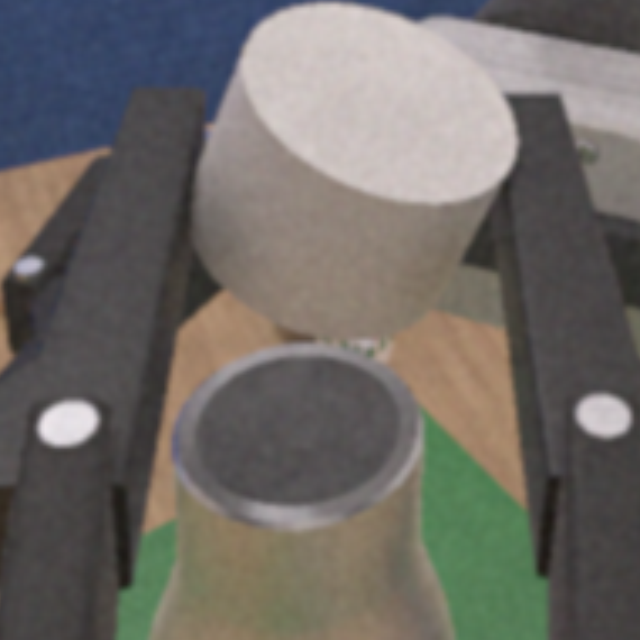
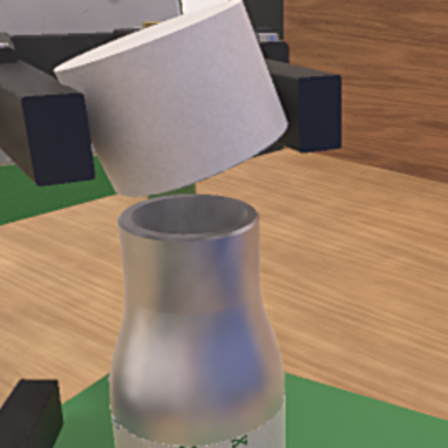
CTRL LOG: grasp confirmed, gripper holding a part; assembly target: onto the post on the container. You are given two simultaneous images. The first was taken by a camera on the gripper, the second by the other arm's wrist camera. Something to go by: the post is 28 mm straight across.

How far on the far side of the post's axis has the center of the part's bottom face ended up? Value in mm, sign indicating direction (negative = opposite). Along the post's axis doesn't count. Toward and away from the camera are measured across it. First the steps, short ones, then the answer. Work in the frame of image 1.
Image 1: bottom at x=320, y=231, post at x=299, y=425
Image 2: bottom at x=202, y=155, post at x=189, y=214
Let g be the gap along the axis, d the offset away from image 1's camera, and s the offset to the right in image 1
s ≈ 2.6 mm
In image 1 it looks 21.1 mm out along the axis: 0.72 g + 0.69 d - 0.01 s = 21.1
In image 2 it looks 10.2 mm out along the axis: 0.94 g - 0.31 d - 0.12 s = 10.2
Solving: g = 15.8 mm, d = 14.1 mm
=> 14.1

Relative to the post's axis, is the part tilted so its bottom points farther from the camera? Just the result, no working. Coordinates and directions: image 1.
Yes

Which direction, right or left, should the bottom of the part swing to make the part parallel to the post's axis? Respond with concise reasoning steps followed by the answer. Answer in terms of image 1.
Bottom at x=320, y=231
20 mm back along its center line: x=378, y=106
If it were straight, that would be at x=319, y=84
The difference has a component of 58.3 px right
At about 9.02 px/mm, that's 58.3 / 9.02 = 6.5 mm
Its top leans asin(6.5 / 20) = 19° that way, so its bottom points left
=> Right

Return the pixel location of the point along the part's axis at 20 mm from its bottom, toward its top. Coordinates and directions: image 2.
x=153, y=42

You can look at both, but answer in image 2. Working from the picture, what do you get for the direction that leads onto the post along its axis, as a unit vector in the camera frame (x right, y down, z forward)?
[-0.04, 0.91, 0.42]

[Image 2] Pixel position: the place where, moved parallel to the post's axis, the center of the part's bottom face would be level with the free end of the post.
x=206, y=238

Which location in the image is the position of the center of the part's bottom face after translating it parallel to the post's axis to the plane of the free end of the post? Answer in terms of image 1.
x=320, y=338
